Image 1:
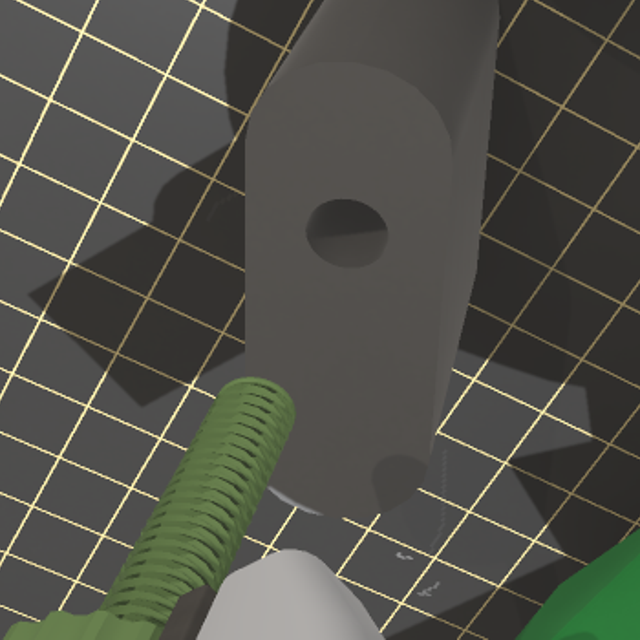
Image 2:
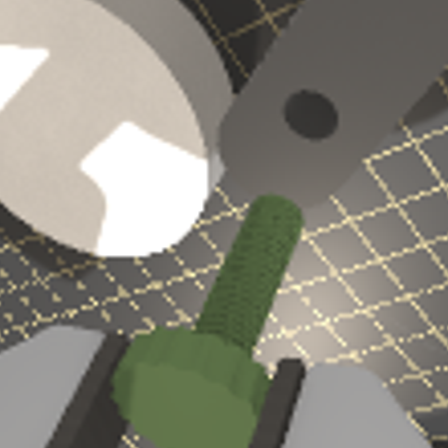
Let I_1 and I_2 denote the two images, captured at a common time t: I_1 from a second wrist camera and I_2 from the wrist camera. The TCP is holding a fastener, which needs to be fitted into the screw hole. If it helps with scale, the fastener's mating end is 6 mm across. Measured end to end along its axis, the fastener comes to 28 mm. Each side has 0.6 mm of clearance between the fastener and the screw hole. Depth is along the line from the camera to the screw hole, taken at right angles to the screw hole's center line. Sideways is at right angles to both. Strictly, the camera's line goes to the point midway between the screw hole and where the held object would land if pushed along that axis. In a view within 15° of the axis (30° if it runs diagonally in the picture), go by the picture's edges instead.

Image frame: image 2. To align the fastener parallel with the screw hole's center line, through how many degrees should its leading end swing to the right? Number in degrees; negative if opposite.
1

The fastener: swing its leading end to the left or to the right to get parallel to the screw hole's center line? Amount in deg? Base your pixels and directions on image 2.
Right, 1 deg

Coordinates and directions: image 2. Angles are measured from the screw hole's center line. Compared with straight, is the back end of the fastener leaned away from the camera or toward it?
Away from the camera

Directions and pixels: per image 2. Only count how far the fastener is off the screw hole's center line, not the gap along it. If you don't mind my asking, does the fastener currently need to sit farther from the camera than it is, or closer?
farther

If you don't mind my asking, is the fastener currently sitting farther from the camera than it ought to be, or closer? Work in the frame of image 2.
closer
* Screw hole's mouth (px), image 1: (347,234)
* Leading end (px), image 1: (256,407)
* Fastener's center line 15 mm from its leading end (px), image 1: (171,578)
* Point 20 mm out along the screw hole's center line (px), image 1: (277,395)
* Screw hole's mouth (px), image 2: (310,115)
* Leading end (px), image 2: (277,214)
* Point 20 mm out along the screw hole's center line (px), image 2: (260,213)
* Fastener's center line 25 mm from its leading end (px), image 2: (200,395)
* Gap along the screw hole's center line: 20.0 mm
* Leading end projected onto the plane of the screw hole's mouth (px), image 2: (326,115)
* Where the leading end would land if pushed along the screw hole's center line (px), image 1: (329,244)

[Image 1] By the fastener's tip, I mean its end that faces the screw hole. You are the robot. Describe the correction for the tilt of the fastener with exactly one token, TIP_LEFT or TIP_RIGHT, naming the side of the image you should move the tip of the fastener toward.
TIP_LEFT

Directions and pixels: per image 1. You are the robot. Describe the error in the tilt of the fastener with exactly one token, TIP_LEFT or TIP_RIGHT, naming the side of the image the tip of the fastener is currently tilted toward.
TIP_RIGHT
